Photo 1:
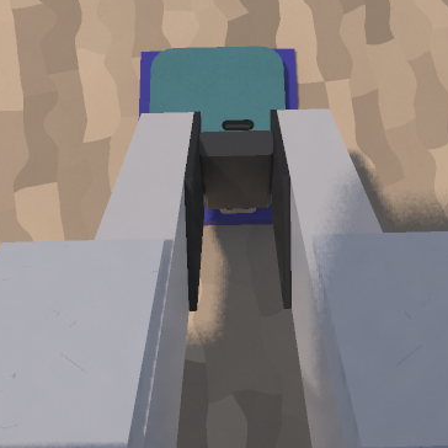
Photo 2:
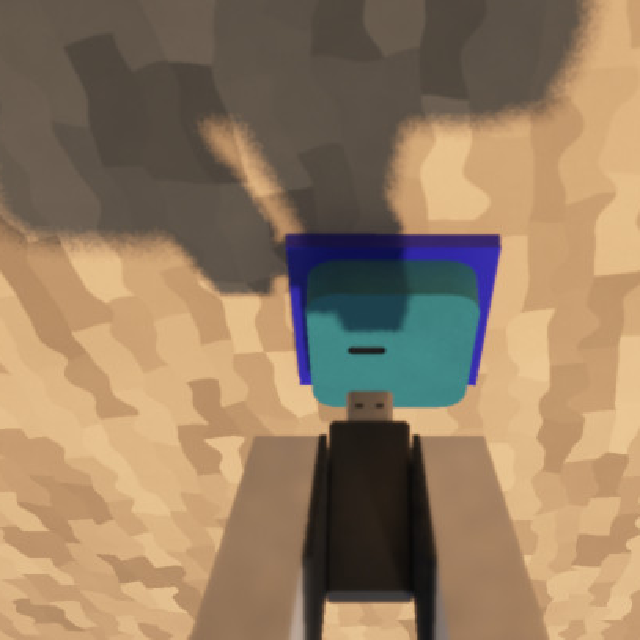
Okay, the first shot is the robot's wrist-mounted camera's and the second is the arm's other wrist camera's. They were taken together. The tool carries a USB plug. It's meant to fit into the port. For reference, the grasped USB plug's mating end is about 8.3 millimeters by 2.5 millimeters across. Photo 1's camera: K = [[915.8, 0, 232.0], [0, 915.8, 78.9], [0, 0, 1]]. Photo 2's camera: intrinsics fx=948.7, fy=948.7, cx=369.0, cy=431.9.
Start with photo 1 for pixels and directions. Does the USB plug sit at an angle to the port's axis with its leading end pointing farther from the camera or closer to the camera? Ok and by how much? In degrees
0 deg

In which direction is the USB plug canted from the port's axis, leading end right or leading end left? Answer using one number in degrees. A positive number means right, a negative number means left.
0

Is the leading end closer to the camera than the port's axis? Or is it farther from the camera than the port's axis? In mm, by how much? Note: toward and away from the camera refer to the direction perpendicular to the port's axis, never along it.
closer, 35.3 mm

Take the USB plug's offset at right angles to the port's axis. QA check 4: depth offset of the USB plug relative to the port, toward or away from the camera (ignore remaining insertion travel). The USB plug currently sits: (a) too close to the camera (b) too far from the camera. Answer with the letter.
a
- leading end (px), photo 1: [237, 208]
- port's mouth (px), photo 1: [238, 125]
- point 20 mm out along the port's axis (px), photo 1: [237, 94]
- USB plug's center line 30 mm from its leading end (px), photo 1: [236, 159]
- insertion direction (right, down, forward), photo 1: [0.01, 0.44, 0.90]
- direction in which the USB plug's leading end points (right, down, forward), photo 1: [0.01, 0.44, 0.90]
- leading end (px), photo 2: [369, 393]
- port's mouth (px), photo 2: [366, 350]
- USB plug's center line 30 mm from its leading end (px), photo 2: [369, 548]
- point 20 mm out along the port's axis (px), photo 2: [366, 425]
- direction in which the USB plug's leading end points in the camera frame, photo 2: [0.00, -0.86, 0.51]
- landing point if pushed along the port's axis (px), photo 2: [369, 246]
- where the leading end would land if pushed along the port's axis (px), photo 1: [238, 250]

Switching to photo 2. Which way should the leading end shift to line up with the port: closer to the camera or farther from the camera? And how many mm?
farther, 35.3 mm

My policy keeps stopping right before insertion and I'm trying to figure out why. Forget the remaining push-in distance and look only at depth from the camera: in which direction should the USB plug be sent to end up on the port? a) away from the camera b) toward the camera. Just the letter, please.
a
